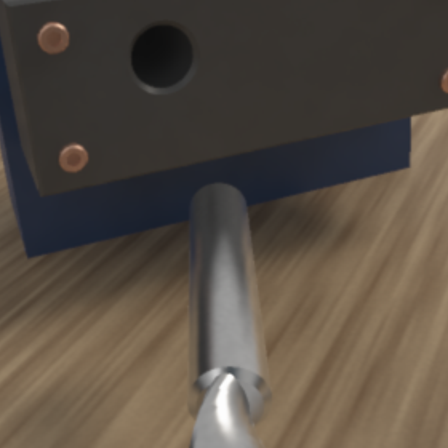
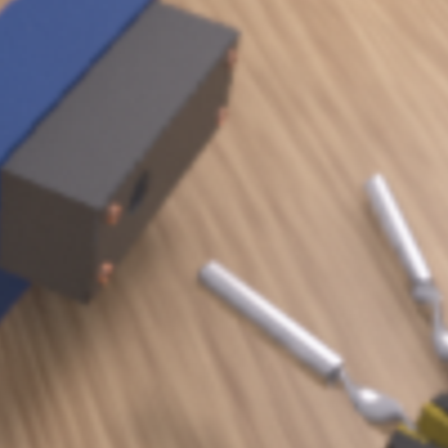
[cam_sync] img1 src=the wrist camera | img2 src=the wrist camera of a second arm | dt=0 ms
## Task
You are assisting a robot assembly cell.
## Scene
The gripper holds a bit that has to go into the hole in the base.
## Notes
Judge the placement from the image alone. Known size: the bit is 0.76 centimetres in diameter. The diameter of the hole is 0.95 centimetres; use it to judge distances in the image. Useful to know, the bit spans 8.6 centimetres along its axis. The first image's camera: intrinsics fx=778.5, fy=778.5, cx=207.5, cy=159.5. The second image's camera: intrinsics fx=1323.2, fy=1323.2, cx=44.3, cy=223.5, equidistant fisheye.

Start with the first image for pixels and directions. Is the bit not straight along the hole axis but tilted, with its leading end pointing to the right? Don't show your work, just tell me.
Yes
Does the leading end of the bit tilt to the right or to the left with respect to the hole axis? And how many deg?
18.6° right
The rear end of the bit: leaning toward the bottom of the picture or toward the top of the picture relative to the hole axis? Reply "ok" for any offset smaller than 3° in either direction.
ok
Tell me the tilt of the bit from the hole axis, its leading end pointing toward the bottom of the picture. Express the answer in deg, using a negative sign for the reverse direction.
-2.1
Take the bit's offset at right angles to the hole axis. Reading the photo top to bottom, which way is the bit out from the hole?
Toward the bottom
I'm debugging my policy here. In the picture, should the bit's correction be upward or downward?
Upward
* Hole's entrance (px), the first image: [163, 58]
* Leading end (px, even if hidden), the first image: [218, 206]
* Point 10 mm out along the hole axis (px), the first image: [185, 75]
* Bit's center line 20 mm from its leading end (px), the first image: [223, 289]
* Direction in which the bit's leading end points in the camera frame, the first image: [-0.01, -0.40, 0.92]
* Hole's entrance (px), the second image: [139, 191]
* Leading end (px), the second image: [204, 273]
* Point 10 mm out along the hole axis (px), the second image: [181, 208]
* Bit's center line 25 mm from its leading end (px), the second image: [287, 339]
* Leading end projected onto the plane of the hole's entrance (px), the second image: [133, 244]
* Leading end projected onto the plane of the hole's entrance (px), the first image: [178, 160]
